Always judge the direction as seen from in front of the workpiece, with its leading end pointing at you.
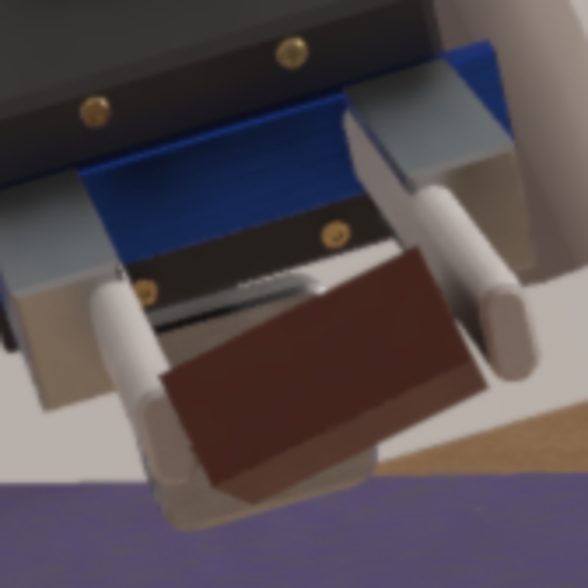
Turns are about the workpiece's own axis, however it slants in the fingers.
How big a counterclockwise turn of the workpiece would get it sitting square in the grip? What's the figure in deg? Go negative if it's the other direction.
-9
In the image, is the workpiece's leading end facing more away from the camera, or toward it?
toward
